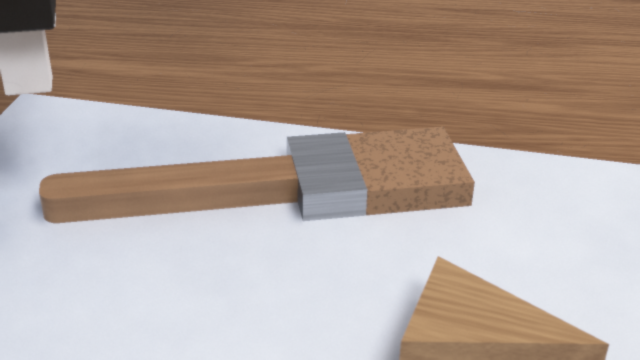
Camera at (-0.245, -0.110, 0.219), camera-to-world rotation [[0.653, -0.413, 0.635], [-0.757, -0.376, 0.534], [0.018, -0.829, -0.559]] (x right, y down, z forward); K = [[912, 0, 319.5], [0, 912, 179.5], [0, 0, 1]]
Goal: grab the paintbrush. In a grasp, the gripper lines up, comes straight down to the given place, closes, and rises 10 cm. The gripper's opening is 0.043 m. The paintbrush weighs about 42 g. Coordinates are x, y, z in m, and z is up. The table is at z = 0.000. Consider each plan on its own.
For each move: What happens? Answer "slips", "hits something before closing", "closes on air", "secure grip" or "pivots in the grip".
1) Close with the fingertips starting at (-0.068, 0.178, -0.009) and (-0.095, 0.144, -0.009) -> hits something before closing
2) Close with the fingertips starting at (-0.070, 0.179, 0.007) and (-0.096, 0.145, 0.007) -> secure grip
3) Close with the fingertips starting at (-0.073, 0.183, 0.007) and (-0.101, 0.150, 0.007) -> secure grip
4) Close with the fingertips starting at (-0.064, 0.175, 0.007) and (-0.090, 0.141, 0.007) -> secure grip
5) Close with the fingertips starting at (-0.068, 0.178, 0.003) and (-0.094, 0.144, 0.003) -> secure grip
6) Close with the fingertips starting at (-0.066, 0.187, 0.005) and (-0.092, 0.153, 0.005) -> secure grip
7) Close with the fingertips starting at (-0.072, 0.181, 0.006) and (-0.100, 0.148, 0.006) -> secure grip
